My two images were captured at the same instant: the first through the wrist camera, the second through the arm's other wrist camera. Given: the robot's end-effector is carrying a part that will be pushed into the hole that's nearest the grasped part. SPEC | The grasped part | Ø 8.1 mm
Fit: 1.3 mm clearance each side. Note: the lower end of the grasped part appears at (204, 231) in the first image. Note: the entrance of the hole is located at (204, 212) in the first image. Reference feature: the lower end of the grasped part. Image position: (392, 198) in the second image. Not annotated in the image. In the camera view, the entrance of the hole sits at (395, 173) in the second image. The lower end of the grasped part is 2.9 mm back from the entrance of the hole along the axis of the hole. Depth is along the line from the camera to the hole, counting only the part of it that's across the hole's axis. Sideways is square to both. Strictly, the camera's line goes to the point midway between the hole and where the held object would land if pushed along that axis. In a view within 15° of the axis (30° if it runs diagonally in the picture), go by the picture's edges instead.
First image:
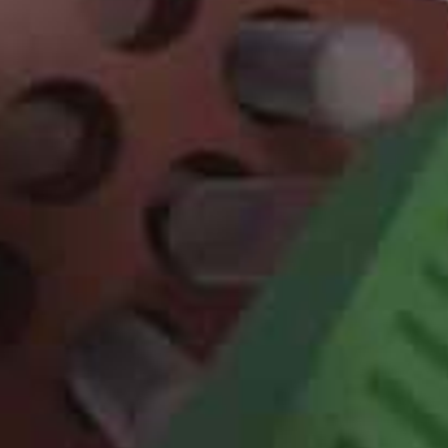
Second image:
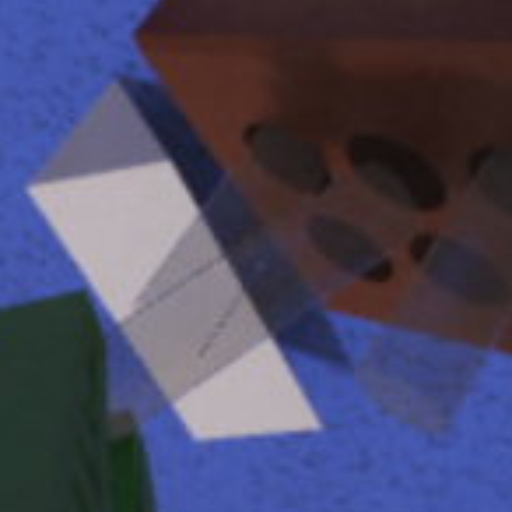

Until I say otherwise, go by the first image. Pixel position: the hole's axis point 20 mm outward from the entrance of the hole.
(270, 245)
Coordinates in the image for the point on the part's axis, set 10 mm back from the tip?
(274, 231)
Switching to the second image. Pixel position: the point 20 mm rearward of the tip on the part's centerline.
(222, 311)
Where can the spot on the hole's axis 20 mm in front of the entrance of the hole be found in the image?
(287, 338)
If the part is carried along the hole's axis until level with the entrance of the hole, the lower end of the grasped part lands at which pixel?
(407, 175)
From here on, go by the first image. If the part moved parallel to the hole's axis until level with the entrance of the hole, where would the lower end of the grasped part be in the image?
(195, 226)
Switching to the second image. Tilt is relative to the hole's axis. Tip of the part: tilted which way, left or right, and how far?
20° to the right
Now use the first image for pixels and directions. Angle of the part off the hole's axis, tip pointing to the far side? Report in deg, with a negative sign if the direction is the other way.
-15
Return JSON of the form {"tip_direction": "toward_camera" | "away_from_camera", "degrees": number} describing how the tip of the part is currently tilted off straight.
{"tip_direction": "toward_camera", "degrees": 15}
